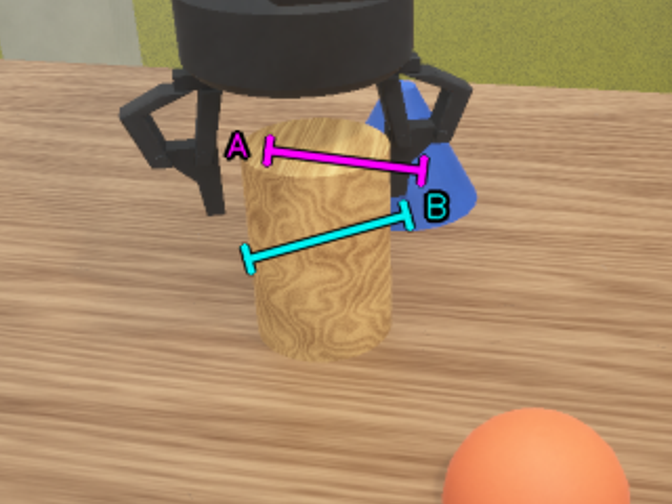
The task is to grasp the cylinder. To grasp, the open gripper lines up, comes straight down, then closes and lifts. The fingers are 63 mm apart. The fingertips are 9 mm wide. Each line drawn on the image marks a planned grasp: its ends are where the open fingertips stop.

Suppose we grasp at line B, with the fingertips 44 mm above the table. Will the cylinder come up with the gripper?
Yes
